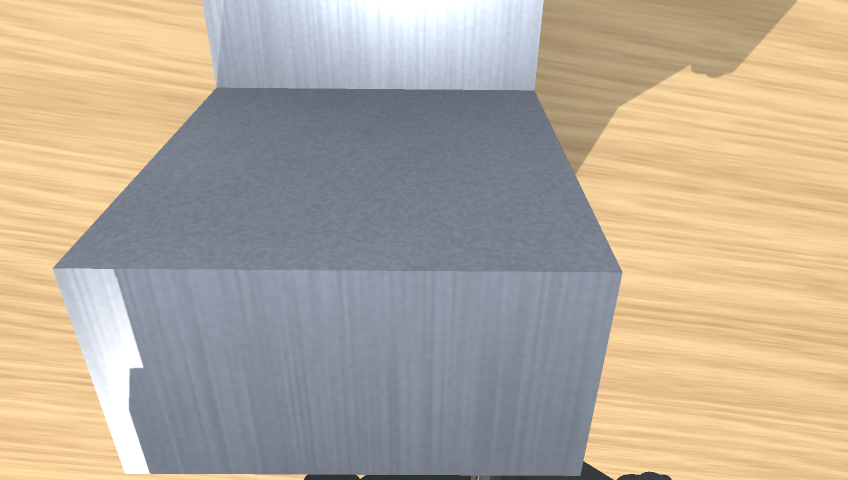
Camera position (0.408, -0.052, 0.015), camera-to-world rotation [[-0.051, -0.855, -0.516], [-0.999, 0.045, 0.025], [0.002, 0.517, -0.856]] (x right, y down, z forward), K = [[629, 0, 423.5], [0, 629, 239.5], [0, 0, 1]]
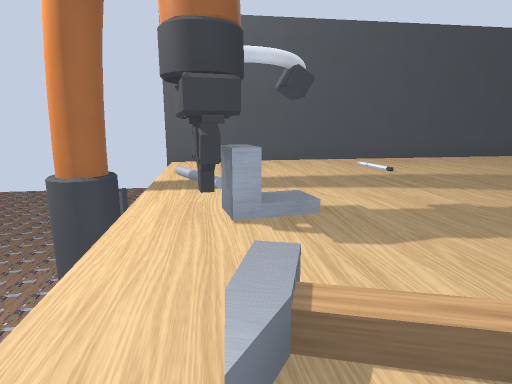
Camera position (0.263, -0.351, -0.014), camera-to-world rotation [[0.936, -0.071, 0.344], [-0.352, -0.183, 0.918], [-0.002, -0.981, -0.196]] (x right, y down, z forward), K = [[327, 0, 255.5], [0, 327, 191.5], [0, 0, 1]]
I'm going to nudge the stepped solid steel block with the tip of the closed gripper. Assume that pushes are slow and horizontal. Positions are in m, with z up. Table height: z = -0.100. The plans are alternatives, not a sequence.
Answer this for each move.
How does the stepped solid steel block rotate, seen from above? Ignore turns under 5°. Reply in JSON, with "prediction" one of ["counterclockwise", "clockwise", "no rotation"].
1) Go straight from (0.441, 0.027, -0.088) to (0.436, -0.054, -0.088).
{"prediction": "clockwise"}
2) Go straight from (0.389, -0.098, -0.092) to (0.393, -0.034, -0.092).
{"prediction": "counterclockwise"}
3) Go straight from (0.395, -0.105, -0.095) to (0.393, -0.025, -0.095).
{"prediction": "counterclockwise"}
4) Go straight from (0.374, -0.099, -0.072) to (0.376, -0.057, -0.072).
{"prediction": "no rotation"}
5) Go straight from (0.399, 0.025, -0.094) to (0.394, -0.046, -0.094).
{"prediction": "clockwise"}
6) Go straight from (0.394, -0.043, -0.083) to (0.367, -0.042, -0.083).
{"prediction": "no rotation"}
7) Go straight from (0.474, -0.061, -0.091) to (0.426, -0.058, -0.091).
{"prediction": "no rotation"}
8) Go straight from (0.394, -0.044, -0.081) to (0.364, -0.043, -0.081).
{"prediction": "no rotation"}
